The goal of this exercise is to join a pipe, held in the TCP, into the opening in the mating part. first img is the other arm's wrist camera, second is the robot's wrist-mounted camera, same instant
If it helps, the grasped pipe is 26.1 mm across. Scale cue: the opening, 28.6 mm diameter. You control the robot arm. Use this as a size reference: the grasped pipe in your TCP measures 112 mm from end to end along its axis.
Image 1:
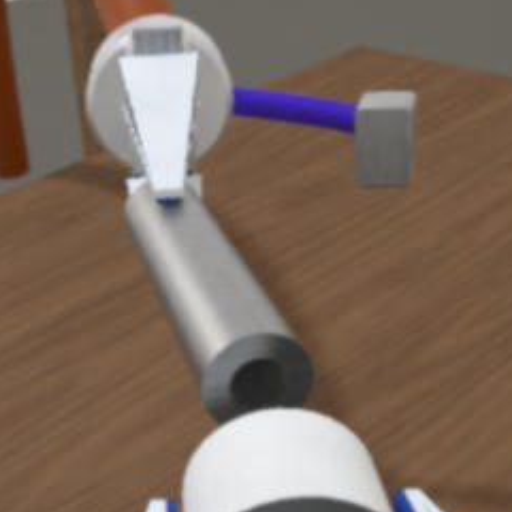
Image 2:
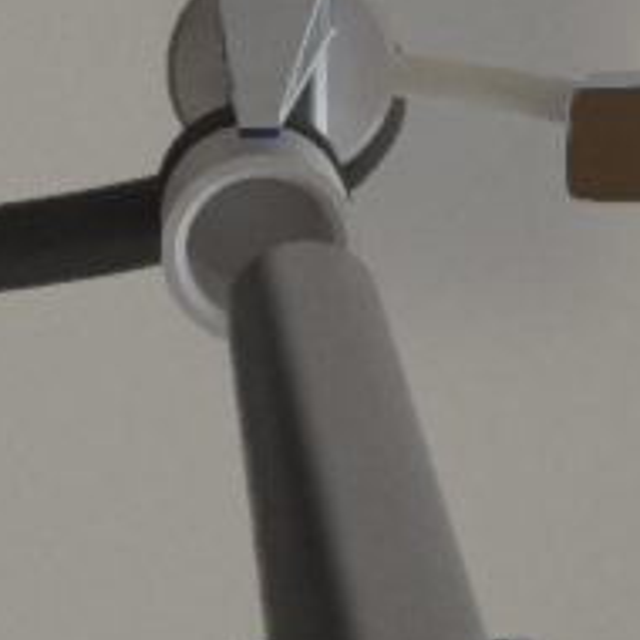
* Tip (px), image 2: [302, 310]
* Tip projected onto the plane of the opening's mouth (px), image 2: [287, 253]
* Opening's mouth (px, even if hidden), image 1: [278, 491]
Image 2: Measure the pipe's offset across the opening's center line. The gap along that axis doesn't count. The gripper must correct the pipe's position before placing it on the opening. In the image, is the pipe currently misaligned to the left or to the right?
To the right
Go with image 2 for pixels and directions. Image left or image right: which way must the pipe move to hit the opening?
Image left
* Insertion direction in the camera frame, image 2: [0.04, -0.35, 0.94]
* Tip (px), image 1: [257, 384]
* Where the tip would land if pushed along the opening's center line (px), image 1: [277, 469]
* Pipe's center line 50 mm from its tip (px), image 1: [206, 291]
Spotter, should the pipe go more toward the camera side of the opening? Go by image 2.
Yes
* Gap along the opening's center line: 33 mm
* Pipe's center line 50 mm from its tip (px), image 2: [340, 484]
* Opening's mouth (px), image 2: [260, 252]
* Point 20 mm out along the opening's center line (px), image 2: [267, 285]
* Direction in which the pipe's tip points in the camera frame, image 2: [0.01, -0.50, 0.86]
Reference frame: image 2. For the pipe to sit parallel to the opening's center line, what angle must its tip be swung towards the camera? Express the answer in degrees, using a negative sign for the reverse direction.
-10
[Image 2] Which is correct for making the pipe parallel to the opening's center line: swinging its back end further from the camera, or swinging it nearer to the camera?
Nearer
